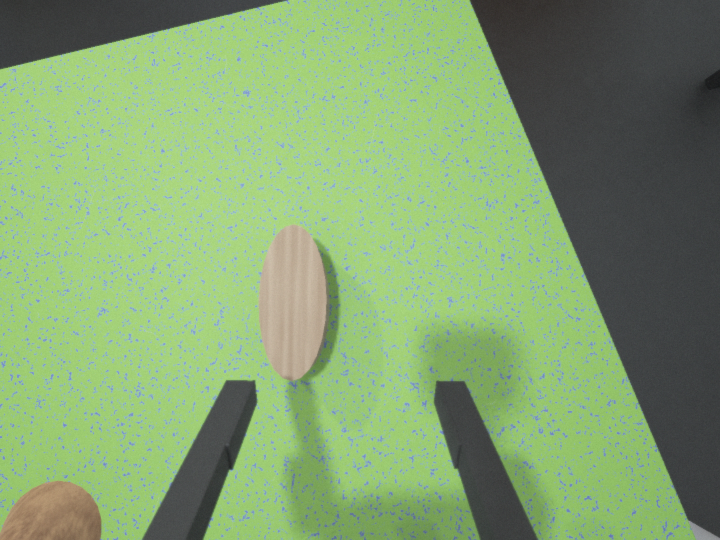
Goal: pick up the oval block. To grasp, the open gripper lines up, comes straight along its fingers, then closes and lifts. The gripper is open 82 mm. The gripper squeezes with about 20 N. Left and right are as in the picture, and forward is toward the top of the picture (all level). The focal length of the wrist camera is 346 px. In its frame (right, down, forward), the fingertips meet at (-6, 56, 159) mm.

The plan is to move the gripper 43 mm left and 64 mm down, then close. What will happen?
A finger catches its edge, and pushes it aside.

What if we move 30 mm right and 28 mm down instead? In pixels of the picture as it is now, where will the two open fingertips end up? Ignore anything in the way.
(326, 381) and (477, 381)

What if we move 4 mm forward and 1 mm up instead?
(256, 380) and (434, 381)

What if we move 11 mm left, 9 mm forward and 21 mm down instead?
(246, 365) and (403, 365)

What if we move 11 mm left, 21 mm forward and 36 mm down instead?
(255, 340) and (398, 341)

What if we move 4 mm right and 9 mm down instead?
(269, 387) and (437, 387)

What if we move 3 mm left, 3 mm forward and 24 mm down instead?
(264, 376) and (418, 376)

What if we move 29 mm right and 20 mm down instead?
(323, 383) and (480, 384)
